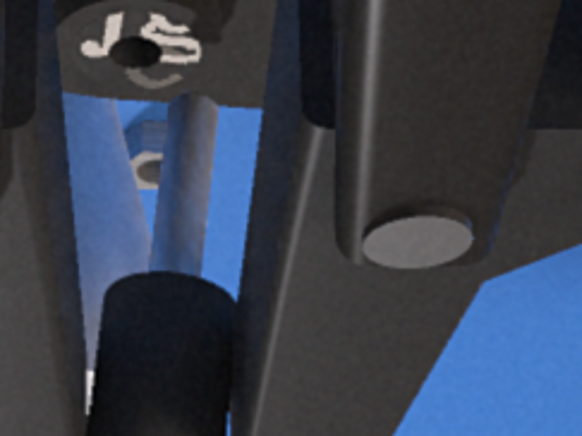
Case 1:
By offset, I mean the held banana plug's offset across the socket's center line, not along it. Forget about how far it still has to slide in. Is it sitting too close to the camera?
No
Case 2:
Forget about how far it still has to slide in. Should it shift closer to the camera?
Yes
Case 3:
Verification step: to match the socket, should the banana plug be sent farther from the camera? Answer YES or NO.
NO
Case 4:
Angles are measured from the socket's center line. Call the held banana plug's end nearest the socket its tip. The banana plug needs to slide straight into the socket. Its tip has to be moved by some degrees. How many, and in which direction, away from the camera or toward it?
4 degrees, toward the camera.
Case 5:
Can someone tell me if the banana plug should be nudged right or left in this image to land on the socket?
It should be nudged left.
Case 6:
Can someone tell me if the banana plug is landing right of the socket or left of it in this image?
It's landing right of it.
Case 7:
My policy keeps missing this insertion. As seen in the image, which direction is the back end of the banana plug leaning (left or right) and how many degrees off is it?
Left, 6 degrees
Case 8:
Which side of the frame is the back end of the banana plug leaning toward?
Left
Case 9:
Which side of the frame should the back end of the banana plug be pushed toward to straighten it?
Right
